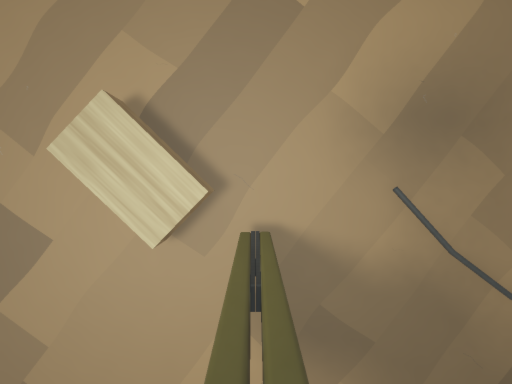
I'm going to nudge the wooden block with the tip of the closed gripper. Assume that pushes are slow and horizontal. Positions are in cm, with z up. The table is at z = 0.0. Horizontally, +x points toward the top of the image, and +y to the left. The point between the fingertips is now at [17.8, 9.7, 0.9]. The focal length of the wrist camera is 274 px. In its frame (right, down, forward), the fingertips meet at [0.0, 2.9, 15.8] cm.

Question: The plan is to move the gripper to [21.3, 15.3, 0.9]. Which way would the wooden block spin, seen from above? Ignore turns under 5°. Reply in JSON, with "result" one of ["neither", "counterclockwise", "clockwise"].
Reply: {"result": "neither"}
